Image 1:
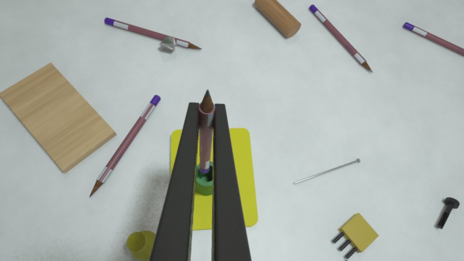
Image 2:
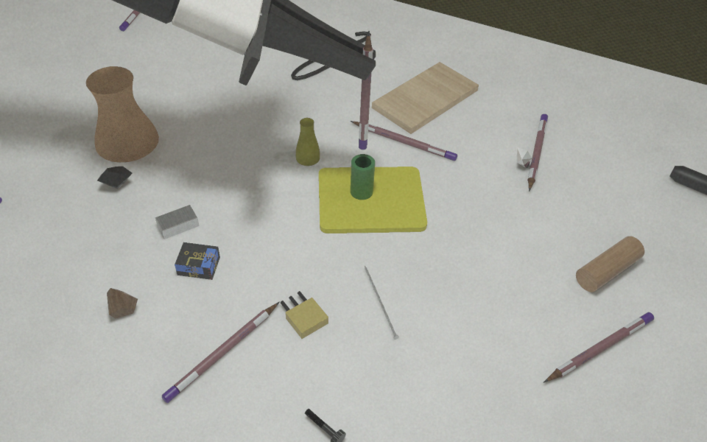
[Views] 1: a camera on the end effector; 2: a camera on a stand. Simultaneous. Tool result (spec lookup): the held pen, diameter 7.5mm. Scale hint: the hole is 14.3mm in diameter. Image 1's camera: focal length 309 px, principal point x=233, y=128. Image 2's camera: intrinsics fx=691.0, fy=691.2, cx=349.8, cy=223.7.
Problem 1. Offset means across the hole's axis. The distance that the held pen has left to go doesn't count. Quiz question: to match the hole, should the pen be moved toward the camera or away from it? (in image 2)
Toward it
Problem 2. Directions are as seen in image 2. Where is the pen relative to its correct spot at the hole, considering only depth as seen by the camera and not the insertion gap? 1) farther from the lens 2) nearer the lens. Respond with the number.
1
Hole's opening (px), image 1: x=207, y=173
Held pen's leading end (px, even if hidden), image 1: x=204, y=169
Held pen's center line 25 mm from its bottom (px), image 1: x=204, y=158
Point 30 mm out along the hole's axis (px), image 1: x=207, y=161
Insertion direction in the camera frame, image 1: [-0.10, 0.41, 0.91]
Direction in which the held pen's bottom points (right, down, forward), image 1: [-0.10, 0.41, 0.91]
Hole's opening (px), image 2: x=363, y=162
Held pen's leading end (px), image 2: x=362, y=147
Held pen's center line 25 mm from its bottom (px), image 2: x=363, y=125
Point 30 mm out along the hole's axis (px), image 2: x=364, y=135
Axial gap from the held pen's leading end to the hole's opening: 15 mm
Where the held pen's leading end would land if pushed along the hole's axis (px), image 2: x=362, y=160
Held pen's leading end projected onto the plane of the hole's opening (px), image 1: x=204, y=174
